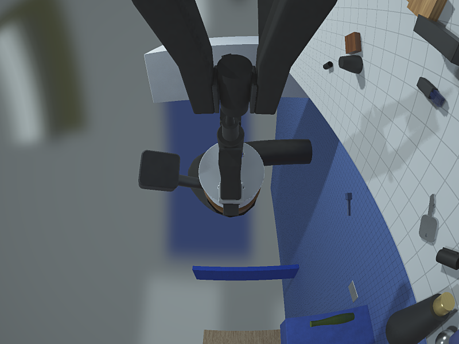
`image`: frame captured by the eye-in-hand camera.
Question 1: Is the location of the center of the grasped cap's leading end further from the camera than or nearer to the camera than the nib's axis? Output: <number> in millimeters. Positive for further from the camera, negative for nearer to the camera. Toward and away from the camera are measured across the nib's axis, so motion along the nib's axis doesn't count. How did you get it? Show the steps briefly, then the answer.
Leading end at (234, 106), nib at (229, 112)
Gap along the axis ≈ 4.2 mm
Pushed straight on, it lands at (234, 110)
Its miss has a component of 2.1 px further from the camera
Scale that way ≈ 1.66 px/mm
Offset = 2.1 / 1.66 = 1.3 mm
Answer: 1.3
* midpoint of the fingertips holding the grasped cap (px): (234, 102)
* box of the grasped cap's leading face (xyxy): [220, 95, 248, 117]
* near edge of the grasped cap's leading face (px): (234, 117)
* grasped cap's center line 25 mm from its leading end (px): (234, 71)
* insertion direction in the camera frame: [0.02, 0.26, 0.97]
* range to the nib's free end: 11.4 cm
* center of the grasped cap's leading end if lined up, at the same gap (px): (229, 108)
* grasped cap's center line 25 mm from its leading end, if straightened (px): (234, 73)
